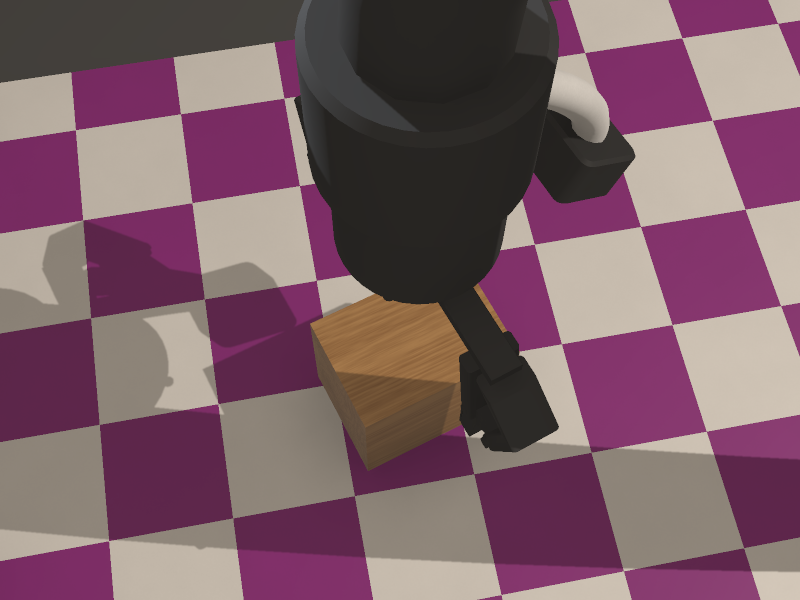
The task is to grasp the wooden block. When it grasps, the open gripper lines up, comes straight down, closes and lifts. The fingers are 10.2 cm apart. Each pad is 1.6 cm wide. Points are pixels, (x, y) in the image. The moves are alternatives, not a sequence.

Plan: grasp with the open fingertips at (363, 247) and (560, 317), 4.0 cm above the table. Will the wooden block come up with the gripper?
No.

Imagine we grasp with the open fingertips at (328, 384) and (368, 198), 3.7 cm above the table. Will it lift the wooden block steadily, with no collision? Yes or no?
No

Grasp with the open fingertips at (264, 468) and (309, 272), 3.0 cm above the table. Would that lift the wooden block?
No.

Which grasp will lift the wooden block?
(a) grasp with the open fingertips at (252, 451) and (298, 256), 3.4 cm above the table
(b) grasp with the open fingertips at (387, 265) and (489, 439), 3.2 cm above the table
(b)

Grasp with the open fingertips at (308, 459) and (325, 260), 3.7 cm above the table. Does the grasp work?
No.

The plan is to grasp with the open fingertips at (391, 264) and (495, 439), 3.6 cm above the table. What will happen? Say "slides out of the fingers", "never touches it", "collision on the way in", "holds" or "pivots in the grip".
holds

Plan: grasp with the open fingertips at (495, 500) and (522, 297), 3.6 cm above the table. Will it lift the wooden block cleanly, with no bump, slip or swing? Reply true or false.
false
